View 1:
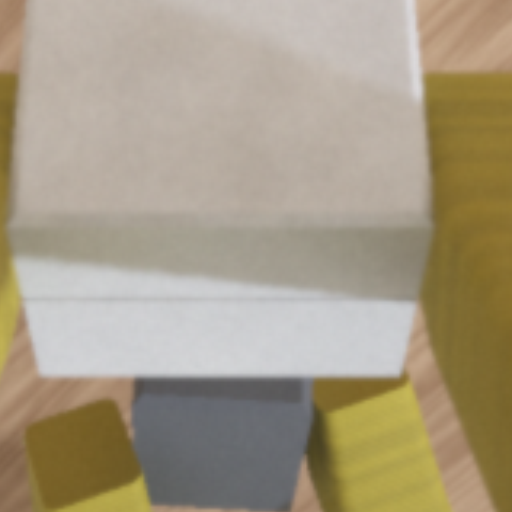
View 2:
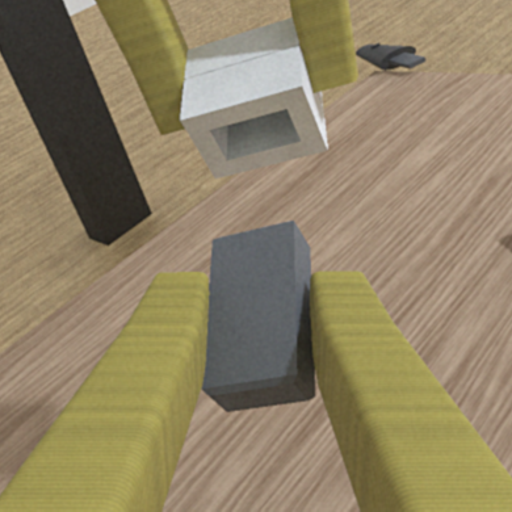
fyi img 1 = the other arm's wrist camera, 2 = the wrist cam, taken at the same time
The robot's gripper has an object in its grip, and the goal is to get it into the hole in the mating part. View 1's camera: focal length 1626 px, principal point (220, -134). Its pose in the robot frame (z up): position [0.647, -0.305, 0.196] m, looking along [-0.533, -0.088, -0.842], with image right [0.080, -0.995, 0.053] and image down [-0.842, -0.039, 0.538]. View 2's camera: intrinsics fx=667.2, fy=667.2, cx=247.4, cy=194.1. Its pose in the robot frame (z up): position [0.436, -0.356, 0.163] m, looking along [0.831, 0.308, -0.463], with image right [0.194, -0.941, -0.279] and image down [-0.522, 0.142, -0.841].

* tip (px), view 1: (224, 360)
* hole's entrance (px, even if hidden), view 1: (220, 254)
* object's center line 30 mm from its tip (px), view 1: (214, 467)
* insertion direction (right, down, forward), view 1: [0.00, -0.62, -0.78]
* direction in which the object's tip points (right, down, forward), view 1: [0.03, -0.61, -0.79]
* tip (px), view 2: (261, 239)
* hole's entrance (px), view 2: (255, 135)
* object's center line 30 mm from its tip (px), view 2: (258, 397)
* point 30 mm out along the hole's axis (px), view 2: (256, 253)
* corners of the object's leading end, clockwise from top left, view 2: (219, 237), (290, 220), (303, 241), (234, 256)
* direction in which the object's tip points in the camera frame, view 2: [0.03, -0.77, 0.64]
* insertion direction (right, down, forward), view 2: [0.01, -0.75, 0.66]
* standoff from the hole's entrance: 26 mm
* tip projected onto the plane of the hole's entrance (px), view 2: (260, 141)
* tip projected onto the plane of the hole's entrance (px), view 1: (225, 229)

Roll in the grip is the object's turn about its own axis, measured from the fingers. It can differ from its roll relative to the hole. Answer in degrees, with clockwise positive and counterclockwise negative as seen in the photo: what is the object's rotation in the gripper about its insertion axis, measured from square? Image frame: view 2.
-22.3°

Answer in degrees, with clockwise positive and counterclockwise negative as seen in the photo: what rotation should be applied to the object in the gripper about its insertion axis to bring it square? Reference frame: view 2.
+22.3°

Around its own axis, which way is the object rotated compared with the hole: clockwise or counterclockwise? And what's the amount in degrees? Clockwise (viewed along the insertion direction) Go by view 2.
counterclockwise, 2.8 degrees

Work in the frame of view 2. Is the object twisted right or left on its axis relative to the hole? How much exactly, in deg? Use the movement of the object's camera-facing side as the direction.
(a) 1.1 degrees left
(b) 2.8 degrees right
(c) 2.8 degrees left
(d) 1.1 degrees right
c

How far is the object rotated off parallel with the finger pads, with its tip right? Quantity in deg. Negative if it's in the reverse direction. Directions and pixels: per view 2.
1.3

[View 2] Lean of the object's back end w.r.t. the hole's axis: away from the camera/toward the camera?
away

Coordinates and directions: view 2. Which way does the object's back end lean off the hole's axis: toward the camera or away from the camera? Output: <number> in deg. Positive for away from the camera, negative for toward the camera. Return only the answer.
1.7

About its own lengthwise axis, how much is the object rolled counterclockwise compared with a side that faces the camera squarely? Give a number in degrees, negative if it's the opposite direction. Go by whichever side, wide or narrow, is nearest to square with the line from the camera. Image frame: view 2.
22.9

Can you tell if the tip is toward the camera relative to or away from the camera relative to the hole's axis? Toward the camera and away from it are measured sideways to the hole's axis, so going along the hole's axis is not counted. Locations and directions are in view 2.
away

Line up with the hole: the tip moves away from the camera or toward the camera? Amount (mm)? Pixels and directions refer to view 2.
toward, 2 mm
